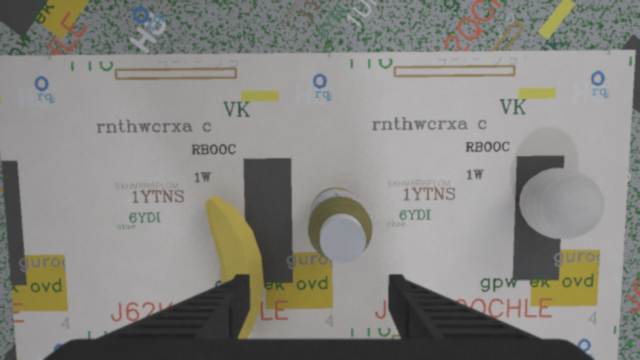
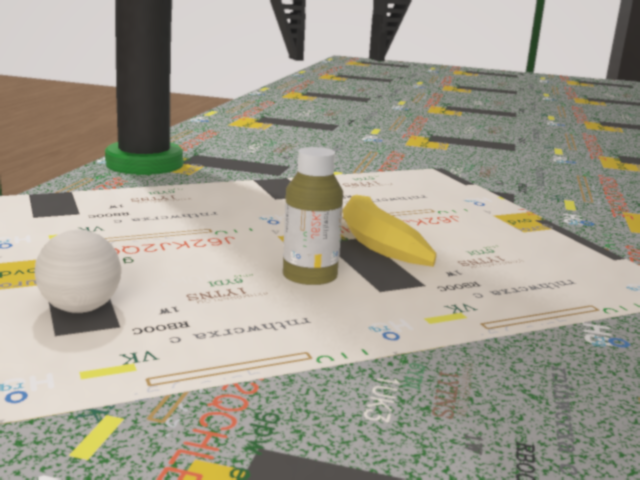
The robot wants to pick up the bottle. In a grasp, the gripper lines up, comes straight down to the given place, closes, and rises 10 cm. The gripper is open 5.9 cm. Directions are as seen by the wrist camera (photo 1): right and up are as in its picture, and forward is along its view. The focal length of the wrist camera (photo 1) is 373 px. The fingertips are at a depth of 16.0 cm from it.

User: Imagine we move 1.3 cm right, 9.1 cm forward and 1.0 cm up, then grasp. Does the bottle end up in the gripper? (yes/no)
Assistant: yes
